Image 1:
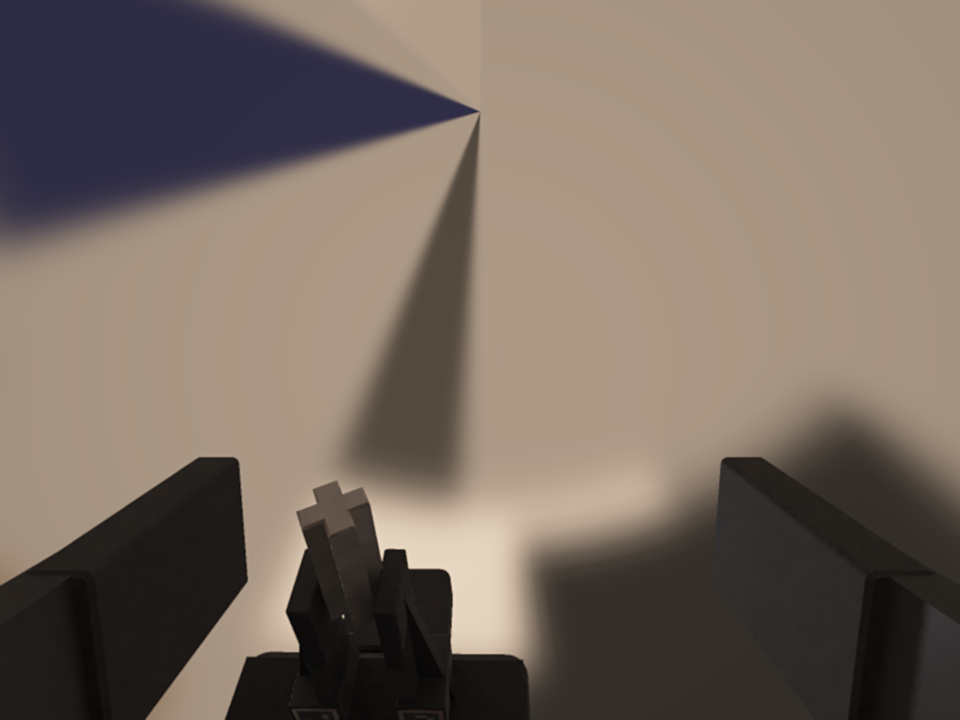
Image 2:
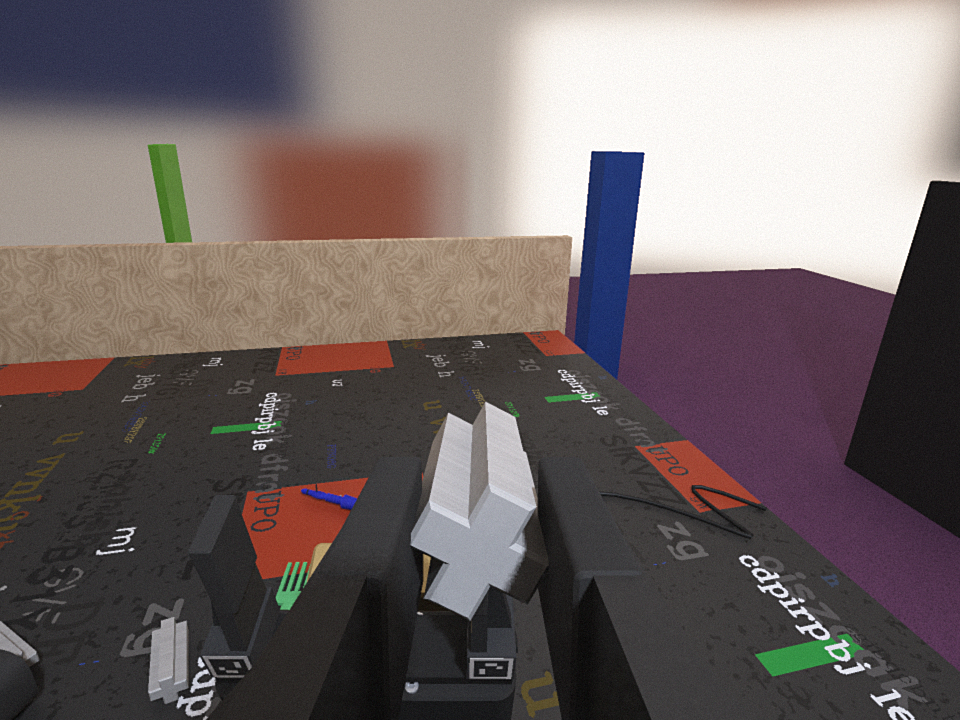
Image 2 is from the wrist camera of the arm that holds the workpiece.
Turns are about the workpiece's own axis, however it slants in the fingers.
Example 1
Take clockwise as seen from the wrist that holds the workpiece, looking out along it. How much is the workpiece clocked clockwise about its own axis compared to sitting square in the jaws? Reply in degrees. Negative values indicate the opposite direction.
28
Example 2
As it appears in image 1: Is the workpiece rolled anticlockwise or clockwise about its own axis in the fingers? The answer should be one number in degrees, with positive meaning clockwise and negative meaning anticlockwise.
-28
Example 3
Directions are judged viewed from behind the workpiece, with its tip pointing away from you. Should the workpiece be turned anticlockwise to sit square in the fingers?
Yes
